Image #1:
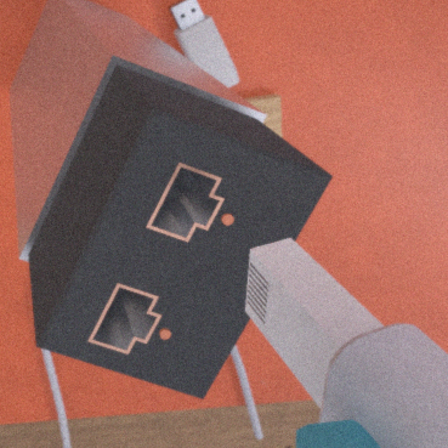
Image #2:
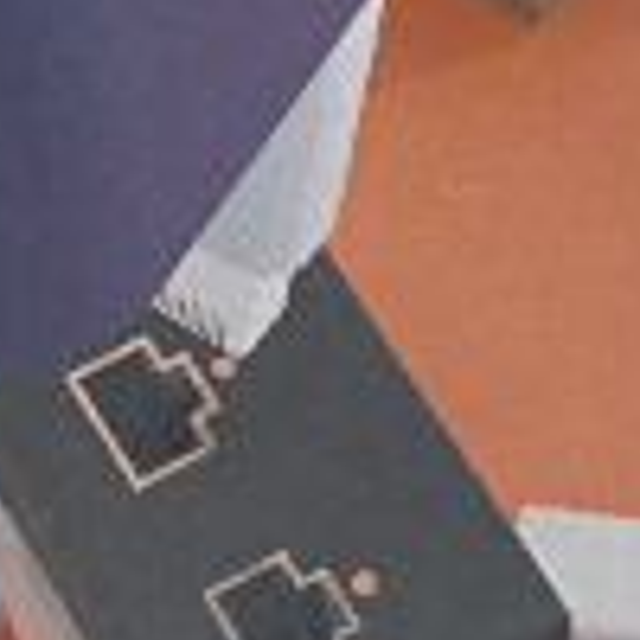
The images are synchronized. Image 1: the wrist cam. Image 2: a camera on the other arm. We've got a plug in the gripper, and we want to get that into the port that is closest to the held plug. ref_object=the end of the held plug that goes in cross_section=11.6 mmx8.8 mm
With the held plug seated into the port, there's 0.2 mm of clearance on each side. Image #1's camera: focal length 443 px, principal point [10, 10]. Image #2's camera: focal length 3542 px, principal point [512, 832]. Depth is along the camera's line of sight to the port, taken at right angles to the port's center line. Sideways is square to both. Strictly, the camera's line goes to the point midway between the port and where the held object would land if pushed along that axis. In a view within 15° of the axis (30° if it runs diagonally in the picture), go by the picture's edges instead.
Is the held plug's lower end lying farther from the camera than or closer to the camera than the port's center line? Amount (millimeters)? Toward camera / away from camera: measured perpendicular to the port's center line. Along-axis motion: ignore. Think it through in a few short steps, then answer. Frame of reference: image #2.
Image #2: tip at [206, 301], port at [141, 412]
Image #1: tip at [266, 273], port at [183, 202]
Let g be the gap along the axis, d the offset away from image #2's camera, and s the offset to the right in image #2
s ≈ 7.4 mm
In image #2 it looks 8.2 mm out along the axis: 0.49 g + 0.87 d - 0.02 s = 8.2
In image #1 it looks 13.1 mm out along the axis: 0.64 g - 0.2 d + 0.74 s = 13.1
Solving: g = 12.7 mm, d = 2.5 mm
So: farther, 2.5 mm
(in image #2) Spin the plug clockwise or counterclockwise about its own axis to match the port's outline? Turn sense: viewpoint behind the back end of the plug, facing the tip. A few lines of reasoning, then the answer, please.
Across its tip, its midline runs from [149, 267] to [263, 335]
Matched to the port, that would run from [173, 250] to [239, 352]
So it's rolled about 28° counterclockwise
So: clockwise
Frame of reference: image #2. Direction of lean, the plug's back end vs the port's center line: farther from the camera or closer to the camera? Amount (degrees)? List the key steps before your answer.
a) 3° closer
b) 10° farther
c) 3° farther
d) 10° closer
Tip at [206, 301]
10 mm back along its center line: [217, 232]
If it were straight, that would be at [195, 240]
The difference has a component of 5.2 px farther from the camera
At about 10.36 px/mm, that's 5.2 / 10.36 = 0.5 mm
Its back end leans asin(0.5 / 10) = 3° that way, so its tip points closer to the camera
So: c
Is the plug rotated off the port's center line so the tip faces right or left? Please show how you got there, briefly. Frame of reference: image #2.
Tip at [206, 301]
10 mm back along its center line: [217, 232]
If it were straight, that would be at [195, 240]
The difference has a component of 23.4 px right
At about 11.98 px/mm, that's 23.4 / 11.98 = 2.0 mm
Its back end leans asin(2.0 / 10) = 12° that way, so its tip points left
So: left
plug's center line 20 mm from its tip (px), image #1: [410, 434]
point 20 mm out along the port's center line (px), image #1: [247, 299]
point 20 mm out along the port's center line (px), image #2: [116, 297]
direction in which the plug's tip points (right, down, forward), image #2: [-0.17, 0.44, 0.88]
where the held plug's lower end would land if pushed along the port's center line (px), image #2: [218, 372]
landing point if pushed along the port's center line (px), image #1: [223, 217]
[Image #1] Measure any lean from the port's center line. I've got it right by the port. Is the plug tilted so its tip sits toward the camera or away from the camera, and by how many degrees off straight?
Tip toward the camera, 10°
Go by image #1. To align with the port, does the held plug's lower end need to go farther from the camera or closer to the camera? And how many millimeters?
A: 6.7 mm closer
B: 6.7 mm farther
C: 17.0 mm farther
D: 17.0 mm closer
A
